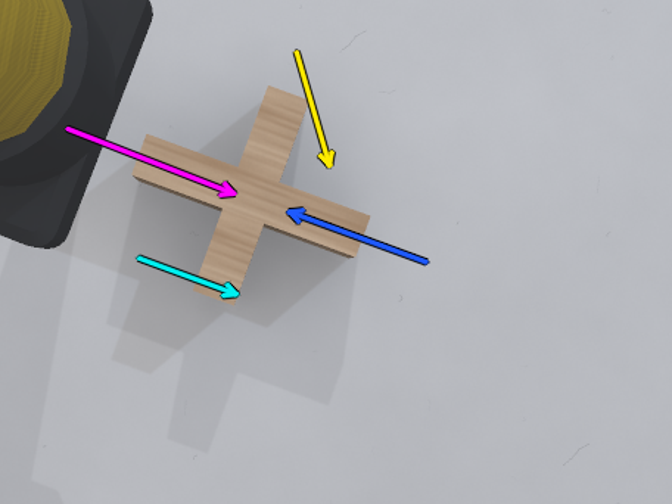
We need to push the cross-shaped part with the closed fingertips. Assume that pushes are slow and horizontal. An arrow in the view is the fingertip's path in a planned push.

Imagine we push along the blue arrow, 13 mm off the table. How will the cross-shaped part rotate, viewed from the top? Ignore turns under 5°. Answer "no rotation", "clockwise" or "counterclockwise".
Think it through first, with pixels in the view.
The push goes from (426, 262) to (289, 212).
In the view, it goes mostly left.
The center of mass is at (250, 198).
The push's line passes through the center of mass.
Pushing left, through the center of mass, slides it with almost no turn.
Answer: no rotation
